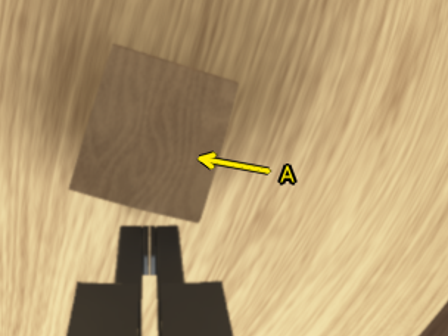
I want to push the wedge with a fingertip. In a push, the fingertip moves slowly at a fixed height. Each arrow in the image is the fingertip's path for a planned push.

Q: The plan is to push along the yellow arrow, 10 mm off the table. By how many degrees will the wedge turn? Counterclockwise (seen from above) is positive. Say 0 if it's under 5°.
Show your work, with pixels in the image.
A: The push goes from [267, 170] to [201, 158].
In the image, it goes mostly left.
The center of mass is at [150, 145].
The push's line passes through the center of mass.
Pushing left, through the center of mass, slides it with almost no turn.
Answer: 0
